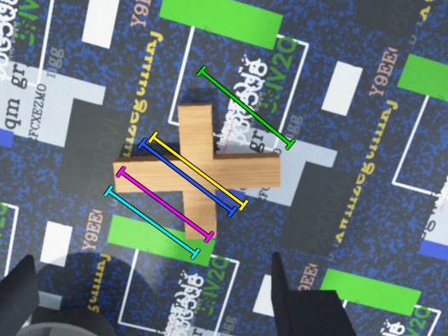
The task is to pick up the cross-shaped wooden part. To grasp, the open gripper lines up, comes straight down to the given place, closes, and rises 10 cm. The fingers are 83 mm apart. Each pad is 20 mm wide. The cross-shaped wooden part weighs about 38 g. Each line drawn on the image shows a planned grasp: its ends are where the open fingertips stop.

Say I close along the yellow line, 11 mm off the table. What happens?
It's held firmly, and lifts cleanly.
